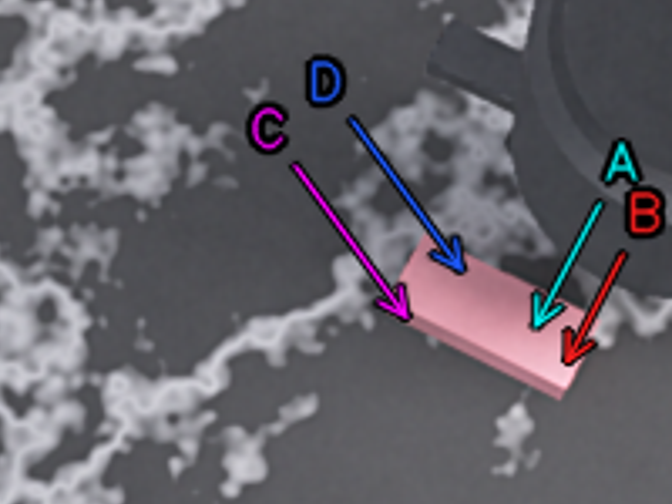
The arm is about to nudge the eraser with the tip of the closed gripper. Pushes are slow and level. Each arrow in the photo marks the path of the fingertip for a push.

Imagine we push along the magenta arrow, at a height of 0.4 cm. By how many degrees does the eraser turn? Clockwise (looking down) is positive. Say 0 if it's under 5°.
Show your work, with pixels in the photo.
The push goes from (295, 165) to (405, 316).
In the photo, it goes mostly down.
The center of mass is at (492, 317).
The push's line passes left of the center of mass.
Pushing down, left of the center of mass, turns it counterclockwise.
Answer: -10
